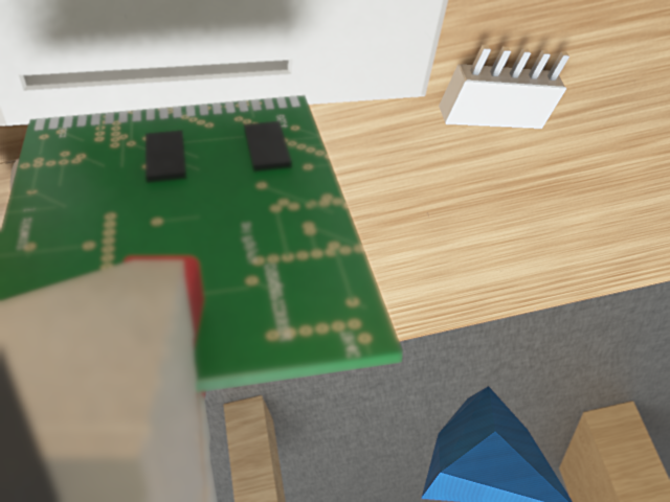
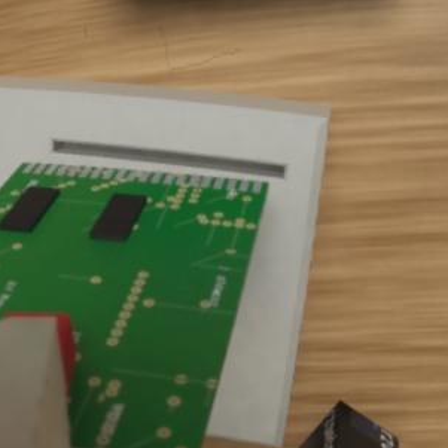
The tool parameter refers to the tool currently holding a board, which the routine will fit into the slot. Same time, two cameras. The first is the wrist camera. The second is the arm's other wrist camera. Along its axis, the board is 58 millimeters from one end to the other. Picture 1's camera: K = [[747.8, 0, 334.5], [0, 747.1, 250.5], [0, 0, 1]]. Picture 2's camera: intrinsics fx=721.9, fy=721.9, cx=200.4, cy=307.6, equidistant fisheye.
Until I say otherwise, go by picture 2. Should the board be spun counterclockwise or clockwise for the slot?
Clockwise
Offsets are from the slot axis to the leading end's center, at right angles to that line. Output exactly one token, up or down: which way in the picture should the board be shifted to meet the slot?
up
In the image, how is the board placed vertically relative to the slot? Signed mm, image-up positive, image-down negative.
-1 mm
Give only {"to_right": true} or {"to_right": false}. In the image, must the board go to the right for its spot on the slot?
{"to_right": true}
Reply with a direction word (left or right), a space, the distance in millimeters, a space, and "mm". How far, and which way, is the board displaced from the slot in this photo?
left 1 mm
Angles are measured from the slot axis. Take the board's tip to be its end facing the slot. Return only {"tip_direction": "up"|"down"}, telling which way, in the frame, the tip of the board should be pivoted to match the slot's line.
{"tip_direction": "down"}
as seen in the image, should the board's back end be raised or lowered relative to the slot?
it should be raised.
